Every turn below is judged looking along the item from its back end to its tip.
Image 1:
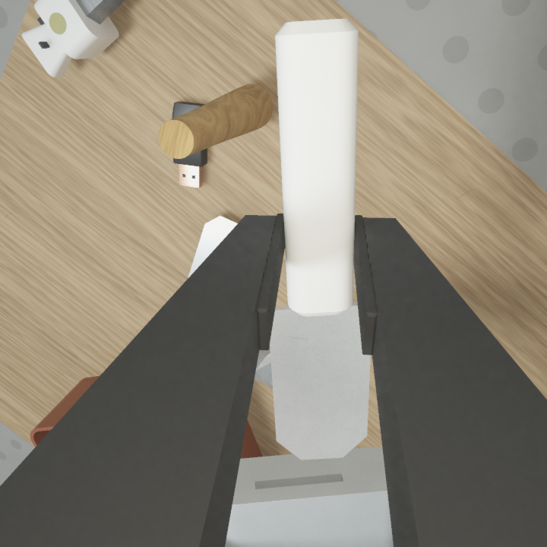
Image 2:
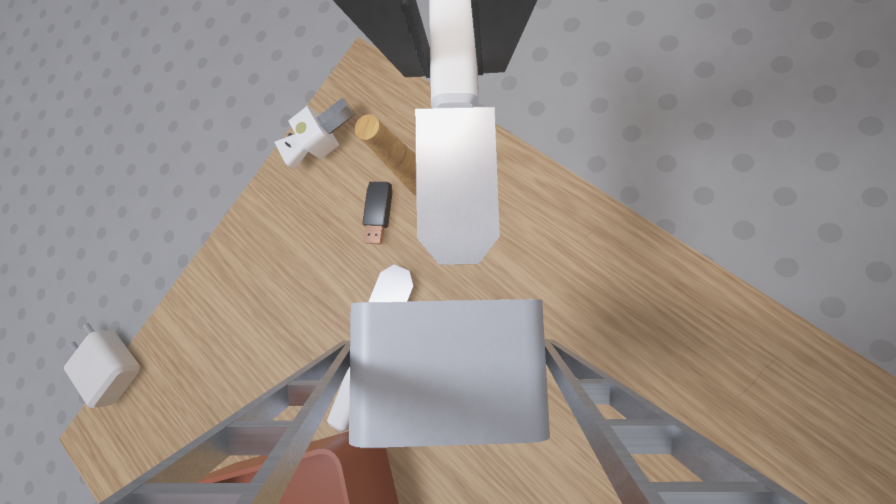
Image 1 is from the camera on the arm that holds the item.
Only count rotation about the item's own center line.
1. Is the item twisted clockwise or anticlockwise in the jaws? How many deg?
anticlockwise, 7 degrees
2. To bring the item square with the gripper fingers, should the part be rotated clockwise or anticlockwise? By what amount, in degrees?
clockwise, 7 degrees
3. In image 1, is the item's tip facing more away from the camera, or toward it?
away
